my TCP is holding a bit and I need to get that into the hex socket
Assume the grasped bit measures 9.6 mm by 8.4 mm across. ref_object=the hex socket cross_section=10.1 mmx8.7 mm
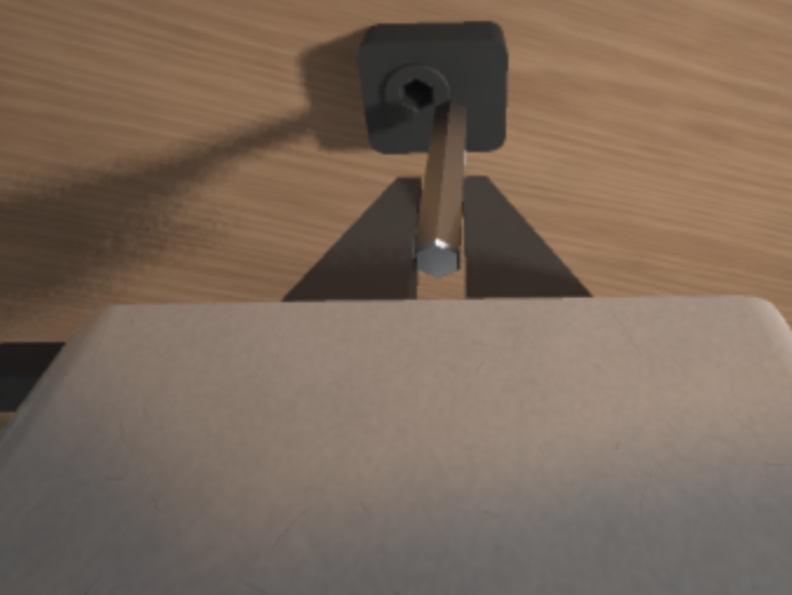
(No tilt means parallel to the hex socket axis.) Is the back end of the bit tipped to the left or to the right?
left
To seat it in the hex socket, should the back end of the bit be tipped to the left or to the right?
right
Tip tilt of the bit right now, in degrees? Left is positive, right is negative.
-3°
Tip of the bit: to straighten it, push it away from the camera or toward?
Toward
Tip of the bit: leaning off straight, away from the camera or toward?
Away
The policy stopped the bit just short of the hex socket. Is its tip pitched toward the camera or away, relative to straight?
Its tip is pitched away from the camera.
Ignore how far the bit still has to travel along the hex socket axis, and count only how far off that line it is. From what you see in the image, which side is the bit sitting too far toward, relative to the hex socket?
The right
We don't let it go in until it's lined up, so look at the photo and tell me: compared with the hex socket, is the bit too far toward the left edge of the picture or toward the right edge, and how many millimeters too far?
Toward the right edge, 9.7 mm
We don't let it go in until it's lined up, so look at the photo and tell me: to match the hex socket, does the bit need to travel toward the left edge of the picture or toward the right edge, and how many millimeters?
Toward the left edge, 9.7 mm
